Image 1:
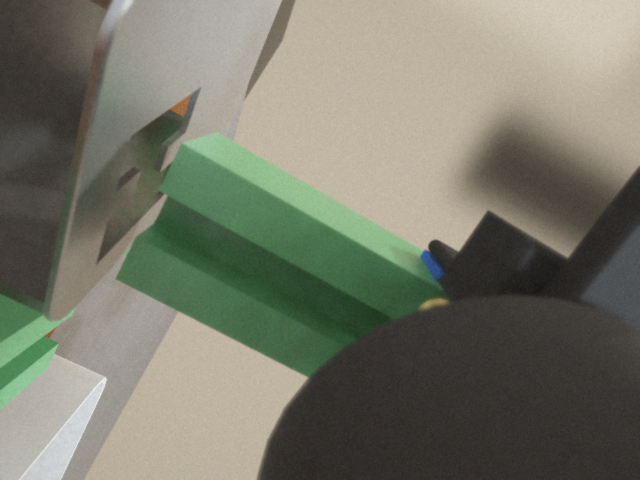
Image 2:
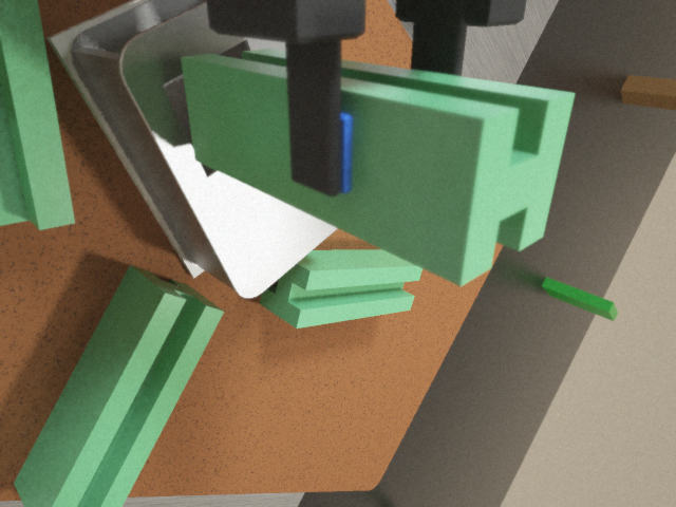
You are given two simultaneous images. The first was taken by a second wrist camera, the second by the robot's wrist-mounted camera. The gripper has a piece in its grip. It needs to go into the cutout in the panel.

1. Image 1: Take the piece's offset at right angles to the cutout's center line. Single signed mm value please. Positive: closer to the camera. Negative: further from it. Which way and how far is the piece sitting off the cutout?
2.3
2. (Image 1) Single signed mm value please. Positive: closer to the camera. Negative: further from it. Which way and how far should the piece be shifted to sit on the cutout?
-2.3
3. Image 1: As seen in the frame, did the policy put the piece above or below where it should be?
Below
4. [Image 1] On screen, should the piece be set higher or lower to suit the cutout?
higher
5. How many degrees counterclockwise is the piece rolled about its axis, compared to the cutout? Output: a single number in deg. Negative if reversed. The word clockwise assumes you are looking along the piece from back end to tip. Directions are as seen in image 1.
-18.6
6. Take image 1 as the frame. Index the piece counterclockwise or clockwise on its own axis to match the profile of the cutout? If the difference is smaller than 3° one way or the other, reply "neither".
counterclockwise
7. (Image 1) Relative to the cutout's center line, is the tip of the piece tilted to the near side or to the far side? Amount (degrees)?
near side, 1.2°
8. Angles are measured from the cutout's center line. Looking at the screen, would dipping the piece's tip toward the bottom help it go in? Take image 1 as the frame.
Yes
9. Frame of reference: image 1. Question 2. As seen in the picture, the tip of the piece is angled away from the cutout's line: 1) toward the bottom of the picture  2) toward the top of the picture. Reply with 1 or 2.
2
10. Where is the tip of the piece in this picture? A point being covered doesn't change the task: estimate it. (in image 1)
[171, 197]
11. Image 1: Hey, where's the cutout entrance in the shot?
[151, 171]
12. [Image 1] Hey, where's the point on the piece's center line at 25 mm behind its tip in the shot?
[281, 257]
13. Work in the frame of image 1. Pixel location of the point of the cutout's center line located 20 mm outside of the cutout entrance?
[239, 217]
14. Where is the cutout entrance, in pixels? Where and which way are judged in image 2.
[226, 110]
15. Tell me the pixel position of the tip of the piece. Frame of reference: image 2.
[232, 104]
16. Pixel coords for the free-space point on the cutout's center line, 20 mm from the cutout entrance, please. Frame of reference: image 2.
[267, 121]
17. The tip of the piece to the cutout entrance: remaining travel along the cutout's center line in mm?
6.4 mm
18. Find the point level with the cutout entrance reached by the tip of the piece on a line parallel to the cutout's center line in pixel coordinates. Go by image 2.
[219, 101]
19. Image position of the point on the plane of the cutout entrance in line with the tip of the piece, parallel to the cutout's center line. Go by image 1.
[141, 182]
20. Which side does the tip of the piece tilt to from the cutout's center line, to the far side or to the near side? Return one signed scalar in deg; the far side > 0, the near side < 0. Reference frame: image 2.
1.5
